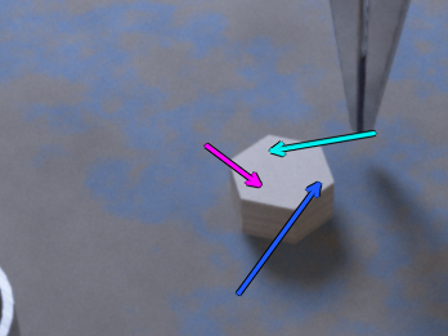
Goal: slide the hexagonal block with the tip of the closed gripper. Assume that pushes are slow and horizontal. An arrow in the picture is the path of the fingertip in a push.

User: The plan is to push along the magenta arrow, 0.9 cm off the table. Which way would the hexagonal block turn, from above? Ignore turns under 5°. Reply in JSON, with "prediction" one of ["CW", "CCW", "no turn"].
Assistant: {"prediction": "CCW"}
